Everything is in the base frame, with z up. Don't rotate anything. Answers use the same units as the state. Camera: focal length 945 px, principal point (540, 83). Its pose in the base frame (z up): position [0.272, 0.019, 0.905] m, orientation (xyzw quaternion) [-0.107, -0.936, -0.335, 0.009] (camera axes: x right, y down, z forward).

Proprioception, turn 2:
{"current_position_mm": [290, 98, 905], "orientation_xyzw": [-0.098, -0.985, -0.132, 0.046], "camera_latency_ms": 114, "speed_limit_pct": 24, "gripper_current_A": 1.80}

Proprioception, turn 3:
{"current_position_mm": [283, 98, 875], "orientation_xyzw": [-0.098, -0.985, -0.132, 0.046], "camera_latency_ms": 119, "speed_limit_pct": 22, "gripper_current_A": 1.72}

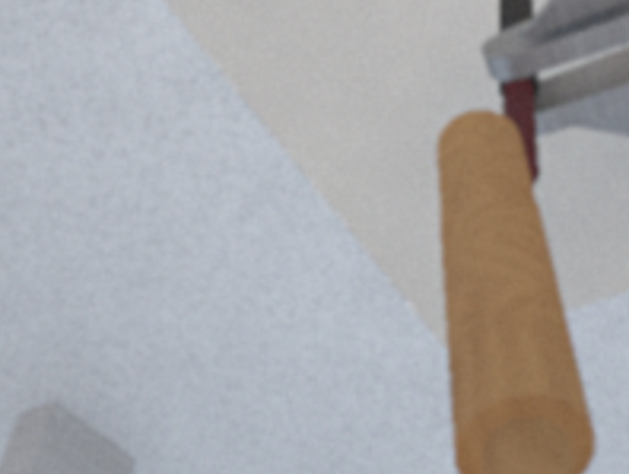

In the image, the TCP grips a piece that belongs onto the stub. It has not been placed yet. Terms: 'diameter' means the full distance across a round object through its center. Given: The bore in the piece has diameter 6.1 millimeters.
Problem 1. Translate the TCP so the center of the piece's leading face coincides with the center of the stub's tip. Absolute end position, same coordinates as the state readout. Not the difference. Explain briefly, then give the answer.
Now at [283, 98, 875]
Move by [-5, 7, 1]
x: 283 - 5 = 278
y: 98 + 7 = 105
z: 875 + 1 = 876
=> [278, 105, 876]
